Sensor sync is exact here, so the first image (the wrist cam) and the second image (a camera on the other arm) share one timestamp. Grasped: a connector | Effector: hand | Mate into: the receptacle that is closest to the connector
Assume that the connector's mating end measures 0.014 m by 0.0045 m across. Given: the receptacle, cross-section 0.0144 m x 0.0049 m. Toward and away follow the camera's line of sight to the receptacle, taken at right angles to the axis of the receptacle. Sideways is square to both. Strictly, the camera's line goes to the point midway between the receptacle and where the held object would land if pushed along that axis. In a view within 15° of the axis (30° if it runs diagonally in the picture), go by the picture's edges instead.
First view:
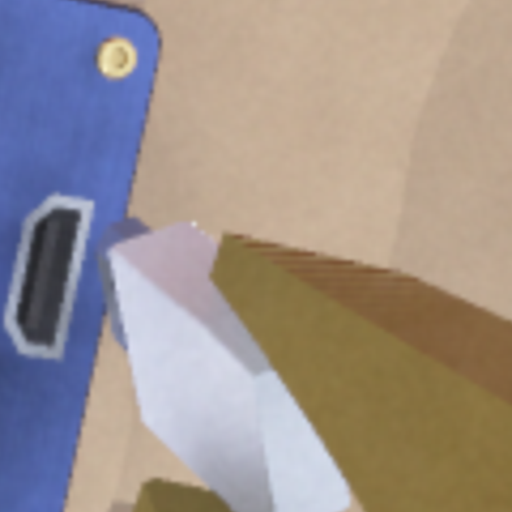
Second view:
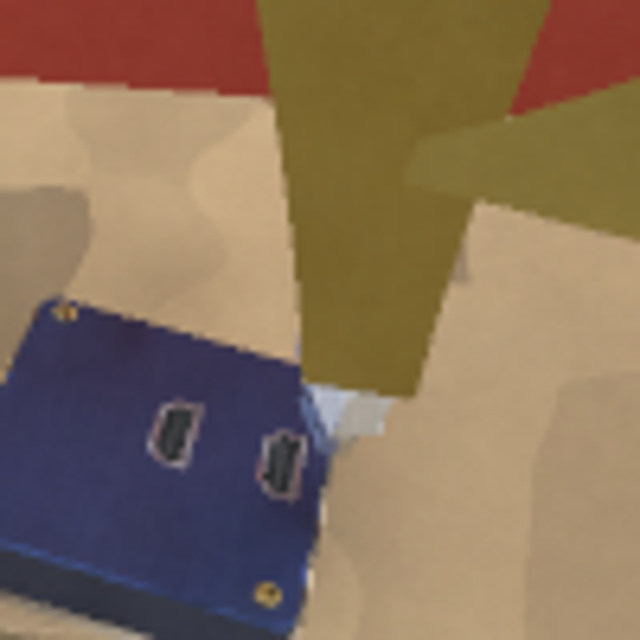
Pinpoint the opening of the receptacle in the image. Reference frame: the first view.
(46, 275)
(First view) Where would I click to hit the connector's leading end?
(124, 286)
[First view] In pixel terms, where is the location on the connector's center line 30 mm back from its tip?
(275, 420)
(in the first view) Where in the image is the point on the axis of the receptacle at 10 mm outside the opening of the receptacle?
(88, 294)
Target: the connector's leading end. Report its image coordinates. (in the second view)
(320, 425)
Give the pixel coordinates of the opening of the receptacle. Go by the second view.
(281, 463)
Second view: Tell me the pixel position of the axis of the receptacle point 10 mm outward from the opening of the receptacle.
(297, 420)
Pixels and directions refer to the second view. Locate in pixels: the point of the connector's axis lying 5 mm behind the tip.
(328, 406)
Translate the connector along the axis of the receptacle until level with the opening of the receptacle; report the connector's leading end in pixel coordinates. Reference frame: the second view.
(304, 465)
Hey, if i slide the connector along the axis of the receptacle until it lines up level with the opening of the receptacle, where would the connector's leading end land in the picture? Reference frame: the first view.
(82, 269)
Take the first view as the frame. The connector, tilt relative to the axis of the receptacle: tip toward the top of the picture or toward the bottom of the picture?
up
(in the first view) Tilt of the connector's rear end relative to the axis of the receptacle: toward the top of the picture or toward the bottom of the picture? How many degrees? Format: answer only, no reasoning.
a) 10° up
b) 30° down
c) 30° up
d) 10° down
d
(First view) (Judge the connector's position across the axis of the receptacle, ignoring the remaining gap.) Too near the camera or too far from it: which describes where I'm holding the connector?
Too far from it.
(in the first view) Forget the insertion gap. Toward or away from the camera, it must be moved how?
Toward the camera
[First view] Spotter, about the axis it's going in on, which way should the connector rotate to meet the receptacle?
Clockwise
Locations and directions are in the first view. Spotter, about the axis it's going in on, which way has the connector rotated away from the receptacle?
Counterclockwise
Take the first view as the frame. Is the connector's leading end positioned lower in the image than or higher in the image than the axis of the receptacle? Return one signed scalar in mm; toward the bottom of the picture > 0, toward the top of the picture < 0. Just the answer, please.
-2.0
